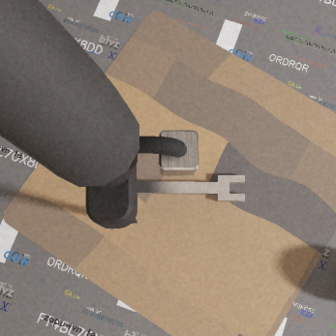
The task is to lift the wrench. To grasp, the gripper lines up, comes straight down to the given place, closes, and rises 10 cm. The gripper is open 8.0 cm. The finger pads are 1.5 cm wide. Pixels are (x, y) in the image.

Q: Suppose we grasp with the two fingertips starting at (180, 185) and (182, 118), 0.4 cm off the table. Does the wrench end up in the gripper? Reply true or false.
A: false
